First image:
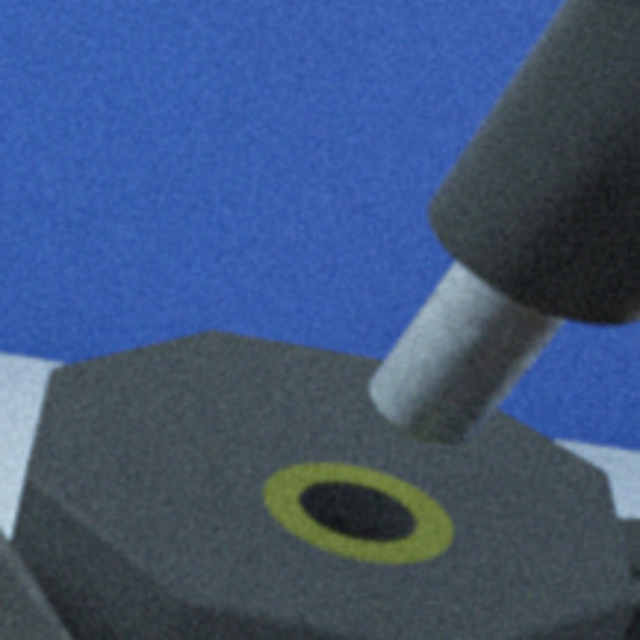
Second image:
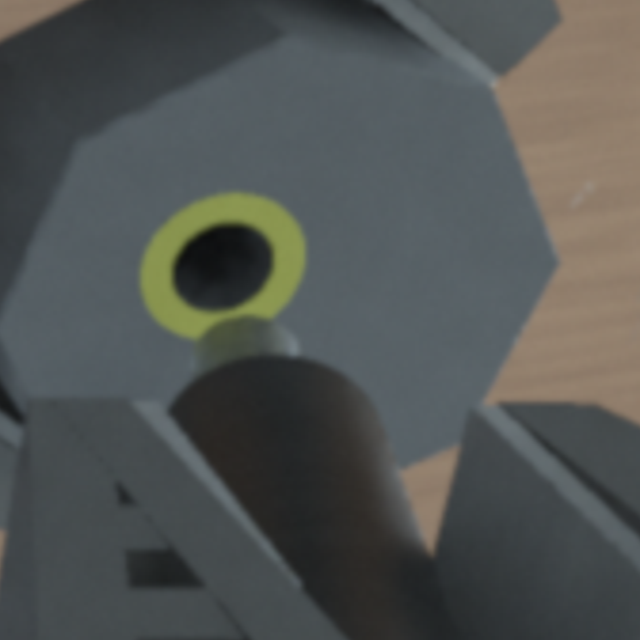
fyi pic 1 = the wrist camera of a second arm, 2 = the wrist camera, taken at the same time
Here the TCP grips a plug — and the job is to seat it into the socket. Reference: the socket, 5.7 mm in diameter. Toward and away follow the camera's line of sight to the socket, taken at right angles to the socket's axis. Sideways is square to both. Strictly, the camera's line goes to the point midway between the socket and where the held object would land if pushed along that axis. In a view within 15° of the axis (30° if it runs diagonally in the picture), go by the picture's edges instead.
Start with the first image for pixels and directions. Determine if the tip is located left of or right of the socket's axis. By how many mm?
right, 1.2 mm
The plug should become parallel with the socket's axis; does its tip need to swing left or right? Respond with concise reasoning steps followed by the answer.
Tip at [415, 418]
10 mm back along its center line: [527, 268]
If it were straight, that would be at [475, 242]
The difference has a component of 57.1 px right
At about 23.54 px/mm, that's 57.1 / 23.54 = 2.4 mm
Its rear end leans asin(2.4 / 10) = 14° that way, so its tip points left
So: right
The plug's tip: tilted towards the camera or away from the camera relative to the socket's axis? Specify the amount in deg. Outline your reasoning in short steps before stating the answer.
If it were straight, the plug would be seen about 62° from end-on
It's seen about 58° from end-on
Its rear end leans 62 - 58 = 4° towards the camera, so its tip points away from the camera
So: away, 4°
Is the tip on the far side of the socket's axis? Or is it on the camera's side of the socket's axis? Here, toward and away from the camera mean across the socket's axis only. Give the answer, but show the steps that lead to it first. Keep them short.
The first image: tip at [415, 418], socket at [357, 511]
The second image: tip at [243, 353], socket at [222, 267]
Let g be the gap along the axis, d the offset away from the first image's camera, and s the offset to the right in the first image
s ≈ 1.2 mm
In the first image it looks 5.4 mm out along the axis: 0.86 g + 0.51 d = 5.4
In the second image it looks 4.3 mm out along the axis: 0.54 g + 0.76 d - 0.35 s = 4.3
Solving: g = 4.5 mm, d = 3.0 mm
So: far side
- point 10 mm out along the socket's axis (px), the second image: [296, 346]
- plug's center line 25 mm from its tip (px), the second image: [308, 590]
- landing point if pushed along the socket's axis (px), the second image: [211, 318]
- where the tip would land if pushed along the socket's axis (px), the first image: [390, 491]
